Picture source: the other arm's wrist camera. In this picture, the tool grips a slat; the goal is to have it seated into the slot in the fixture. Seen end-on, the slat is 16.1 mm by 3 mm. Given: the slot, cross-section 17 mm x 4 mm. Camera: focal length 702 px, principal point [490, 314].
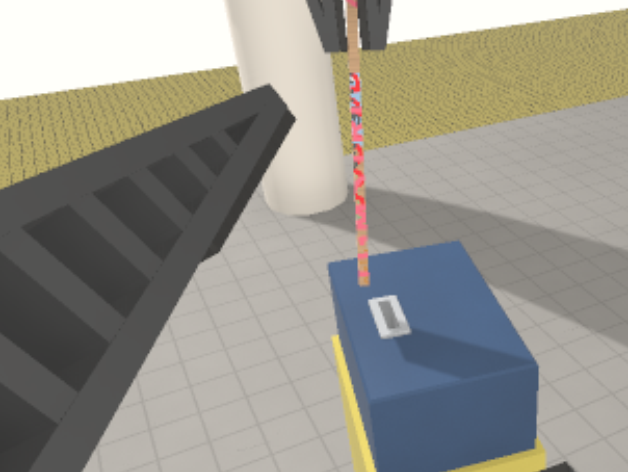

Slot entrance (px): [388, 314]
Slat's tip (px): [363, 280]
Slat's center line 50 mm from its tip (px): [356, 119]
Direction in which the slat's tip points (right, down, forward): [0.00, 0.97, 0.24]
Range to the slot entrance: 23.9 cm
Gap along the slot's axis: 15 mm
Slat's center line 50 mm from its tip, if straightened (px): [344, 130]
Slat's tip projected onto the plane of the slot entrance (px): [368, 317]
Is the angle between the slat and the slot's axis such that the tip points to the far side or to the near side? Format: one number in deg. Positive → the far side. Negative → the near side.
-20
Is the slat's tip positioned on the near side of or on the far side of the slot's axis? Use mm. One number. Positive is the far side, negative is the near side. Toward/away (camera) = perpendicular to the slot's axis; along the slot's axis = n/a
-1
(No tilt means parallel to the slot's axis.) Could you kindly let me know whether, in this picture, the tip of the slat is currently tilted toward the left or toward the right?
The tip is tilted toward the left.
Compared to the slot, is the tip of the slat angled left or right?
Left.
